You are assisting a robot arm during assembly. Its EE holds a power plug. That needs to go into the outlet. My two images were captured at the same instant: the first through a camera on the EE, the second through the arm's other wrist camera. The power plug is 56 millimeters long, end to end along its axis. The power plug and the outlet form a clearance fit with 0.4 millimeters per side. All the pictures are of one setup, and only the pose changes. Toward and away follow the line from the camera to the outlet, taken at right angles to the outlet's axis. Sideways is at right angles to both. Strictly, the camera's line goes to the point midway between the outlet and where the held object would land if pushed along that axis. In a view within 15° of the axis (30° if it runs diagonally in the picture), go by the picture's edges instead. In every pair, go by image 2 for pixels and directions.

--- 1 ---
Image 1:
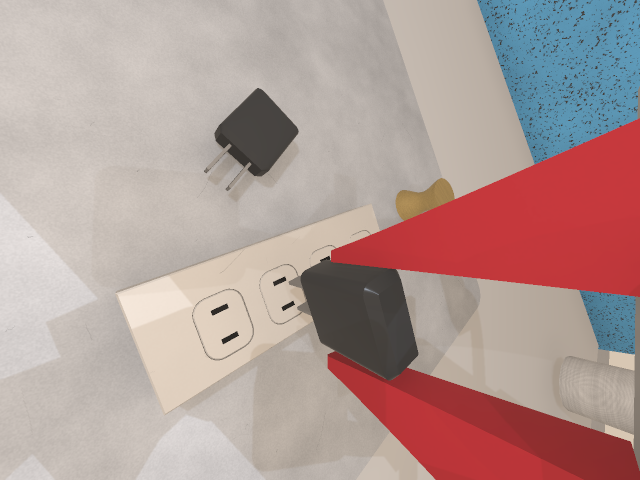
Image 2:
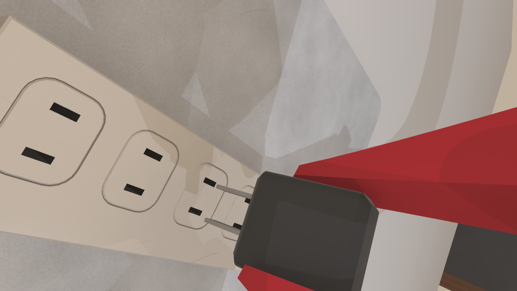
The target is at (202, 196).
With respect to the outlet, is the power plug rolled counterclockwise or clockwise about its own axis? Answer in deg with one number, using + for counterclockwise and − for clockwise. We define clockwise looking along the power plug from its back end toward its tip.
3
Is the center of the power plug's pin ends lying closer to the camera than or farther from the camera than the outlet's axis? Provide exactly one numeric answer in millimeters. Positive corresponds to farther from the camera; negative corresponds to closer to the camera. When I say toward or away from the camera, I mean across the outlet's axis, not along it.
-2.2
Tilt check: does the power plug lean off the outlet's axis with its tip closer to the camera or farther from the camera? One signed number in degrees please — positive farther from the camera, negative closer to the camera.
-2

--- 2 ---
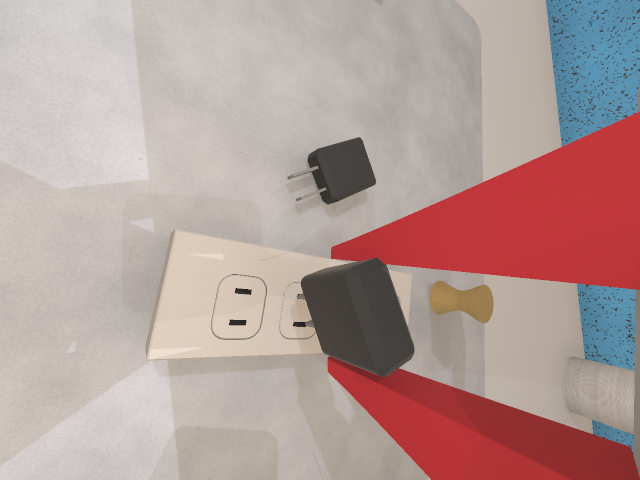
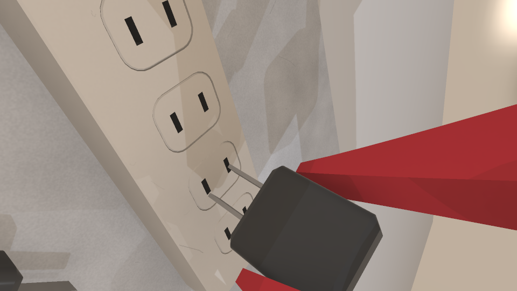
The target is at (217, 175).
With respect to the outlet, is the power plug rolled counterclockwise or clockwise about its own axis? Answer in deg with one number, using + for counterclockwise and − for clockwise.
25
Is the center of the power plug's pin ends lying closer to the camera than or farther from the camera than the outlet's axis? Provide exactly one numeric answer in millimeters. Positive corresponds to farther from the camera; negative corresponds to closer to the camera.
-0.9

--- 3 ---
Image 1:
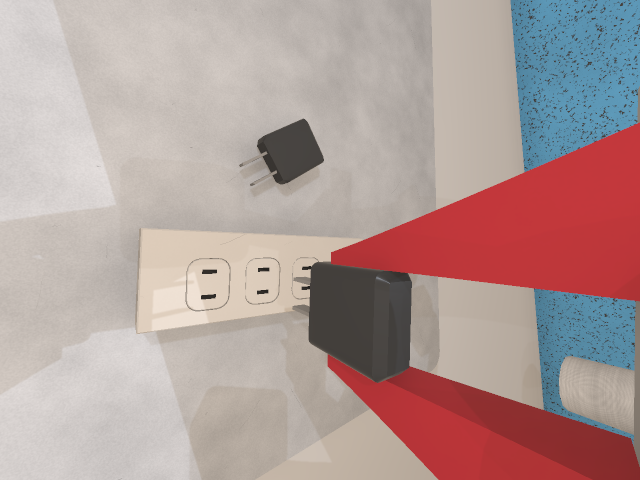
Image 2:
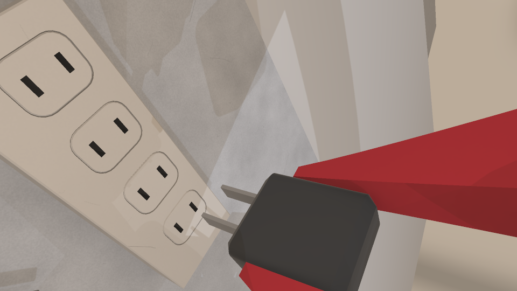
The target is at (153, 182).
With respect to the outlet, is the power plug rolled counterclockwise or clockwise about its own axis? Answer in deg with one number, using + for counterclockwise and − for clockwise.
0
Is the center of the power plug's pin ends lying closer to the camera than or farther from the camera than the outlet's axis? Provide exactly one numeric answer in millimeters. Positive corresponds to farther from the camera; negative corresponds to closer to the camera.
0.0
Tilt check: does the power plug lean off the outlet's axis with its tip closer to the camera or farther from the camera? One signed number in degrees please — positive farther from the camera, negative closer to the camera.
0

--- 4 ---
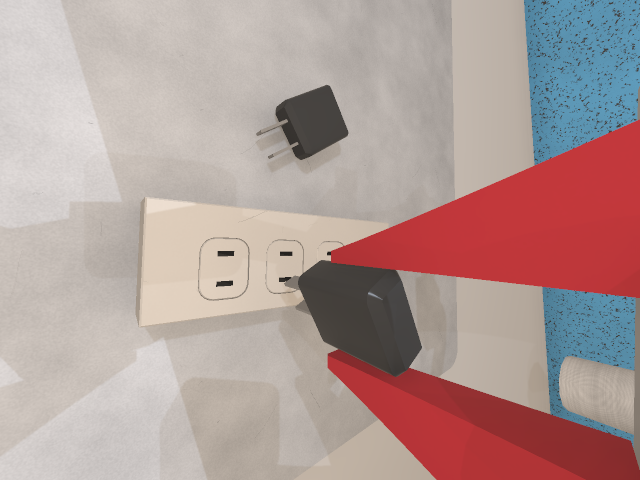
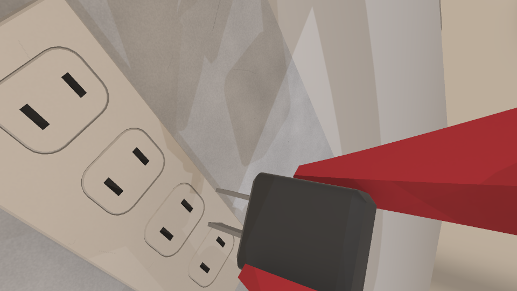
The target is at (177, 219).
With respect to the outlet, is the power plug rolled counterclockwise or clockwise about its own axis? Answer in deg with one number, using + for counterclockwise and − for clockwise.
30
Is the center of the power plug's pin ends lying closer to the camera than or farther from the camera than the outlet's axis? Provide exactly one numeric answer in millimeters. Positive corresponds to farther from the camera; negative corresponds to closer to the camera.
5.1
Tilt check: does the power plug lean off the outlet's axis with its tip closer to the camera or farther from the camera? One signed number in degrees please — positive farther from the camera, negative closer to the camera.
2
